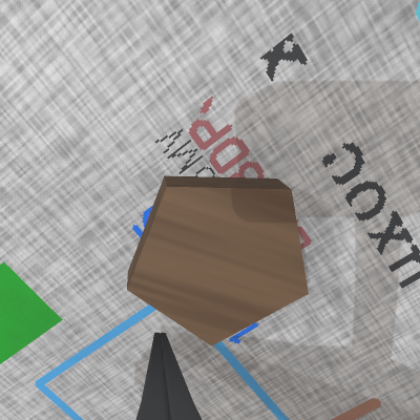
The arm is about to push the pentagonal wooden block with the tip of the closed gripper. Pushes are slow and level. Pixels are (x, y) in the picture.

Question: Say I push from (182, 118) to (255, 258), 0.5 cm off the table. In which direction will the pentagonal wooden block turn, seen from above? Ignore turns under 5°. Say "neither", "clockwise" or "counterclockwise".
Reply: clockwise
